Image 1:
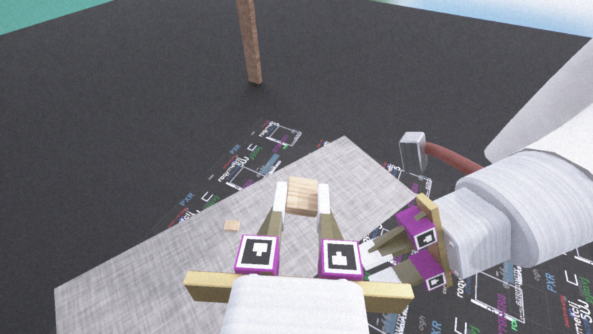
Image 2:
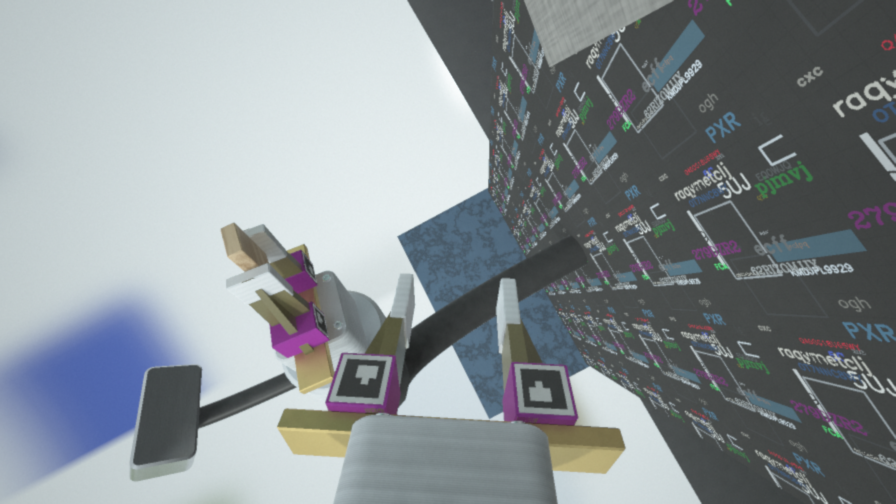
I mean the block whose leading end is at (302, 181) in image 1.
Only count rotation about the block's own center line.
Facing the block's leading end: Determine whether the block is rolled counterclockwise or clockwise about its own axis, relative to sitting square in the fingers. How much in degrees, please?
Counterclockwise, 8°
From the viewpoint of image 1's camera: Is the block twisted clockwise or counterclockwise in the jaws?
Clockwise
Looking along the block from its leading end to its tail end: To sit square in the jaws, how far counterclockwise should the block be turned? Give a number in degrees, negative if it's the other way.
-8
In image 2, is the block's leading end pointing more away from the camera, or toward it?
Toward
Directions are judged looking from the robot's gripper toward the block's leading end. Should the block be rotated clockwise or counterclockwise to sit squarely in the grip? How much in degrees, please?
Counterclockwise, 8°
